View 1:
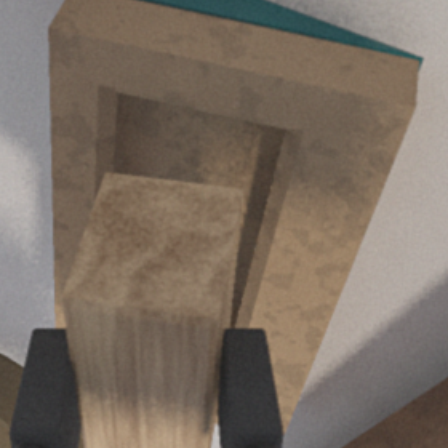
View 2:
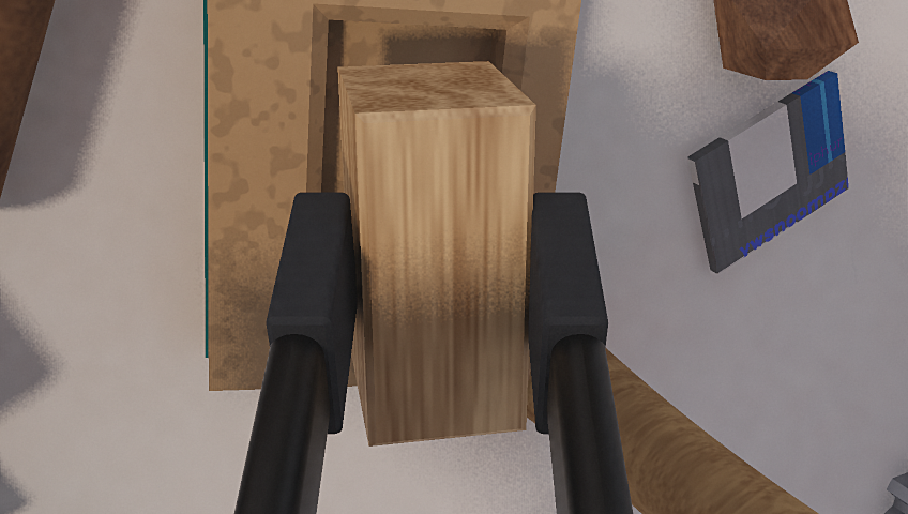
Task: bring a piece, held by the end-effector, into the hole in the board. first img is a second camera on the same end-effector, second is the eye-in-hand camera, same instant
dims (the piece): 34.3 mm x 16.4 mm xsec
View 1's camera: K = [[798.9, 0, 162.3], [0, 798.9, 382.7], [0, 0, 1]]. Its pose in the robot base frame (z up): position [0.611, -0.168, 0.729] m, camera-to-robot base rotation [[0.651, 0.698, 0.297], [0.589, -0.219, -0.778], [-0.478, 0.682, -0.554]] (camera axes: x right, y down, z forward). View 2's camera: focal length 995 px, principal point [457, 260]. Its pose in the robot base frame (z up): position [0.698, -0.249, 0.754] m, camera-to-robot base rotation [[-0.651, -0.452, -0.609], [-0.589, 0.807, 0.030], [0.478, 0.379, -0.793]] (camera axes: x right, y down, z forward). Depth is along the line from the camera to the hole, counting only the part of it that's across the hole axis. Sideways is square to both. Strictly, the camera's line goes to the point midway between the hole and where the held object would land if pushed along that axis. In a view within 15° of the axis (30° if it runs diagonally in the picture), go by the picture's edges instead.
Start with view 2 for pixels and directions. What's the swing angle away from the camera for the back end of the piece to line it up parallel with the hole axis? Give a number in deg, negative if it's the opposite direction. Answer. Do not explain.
+2.0
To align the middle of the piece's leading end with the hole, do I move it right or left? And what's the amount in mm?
Right, 0.6 mm
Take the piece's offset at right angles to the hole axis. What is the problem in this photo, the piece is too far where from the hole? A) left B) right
A
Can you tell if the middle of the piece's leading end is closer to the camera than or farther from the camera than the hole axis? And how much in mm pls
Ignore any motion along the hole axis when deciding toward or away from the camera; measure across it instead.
Closer, 0.4 mm
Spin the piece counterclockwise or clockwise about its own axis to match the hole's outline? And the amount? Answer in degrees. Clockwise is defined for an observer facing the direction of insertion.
Clockwise, 5.3°
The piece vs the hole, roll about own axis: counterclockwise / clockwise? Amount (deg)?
Counterclockwise, 5.3°
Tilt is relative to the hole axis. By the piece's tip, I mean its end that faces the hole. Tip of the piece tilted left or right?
Right
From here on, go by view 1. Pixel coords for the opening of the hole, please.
[180, 238]
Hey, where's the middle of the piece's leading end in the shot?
[173, 278]
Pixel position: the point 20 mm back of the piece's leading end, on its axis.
[144, 398]
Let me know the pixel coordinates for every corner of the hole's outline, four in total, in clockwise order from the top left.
[113, 101], [283, 139], [231, 343], [102, 313]
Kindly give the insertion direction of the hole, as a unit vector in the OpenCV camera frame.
[0.22, -0.77, 0.59]
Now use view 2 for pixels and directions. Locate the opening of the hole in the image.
[410, 189]
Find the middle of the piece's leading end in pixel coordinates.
[415, 212]
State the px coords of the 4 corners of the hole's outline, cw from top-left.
[330, 22], [511, 33], [477, 331], [316, 334]
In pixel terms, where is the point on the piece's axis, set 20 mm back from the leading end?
[446, 281]
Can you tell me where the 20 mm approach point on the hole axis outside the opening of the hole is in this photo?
[444, 253]
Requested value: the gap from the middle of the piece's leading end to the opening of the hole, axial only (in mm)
7.8 mm
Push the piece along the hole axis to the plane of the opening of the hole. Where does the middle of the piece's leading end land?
[404, 189]
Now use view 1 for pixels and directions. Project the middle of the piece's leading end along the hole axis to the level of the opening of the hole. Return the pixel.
[185, 240]
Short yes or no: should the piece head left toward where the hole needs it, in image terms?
Yes
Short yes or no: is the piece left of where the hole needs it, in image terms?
No
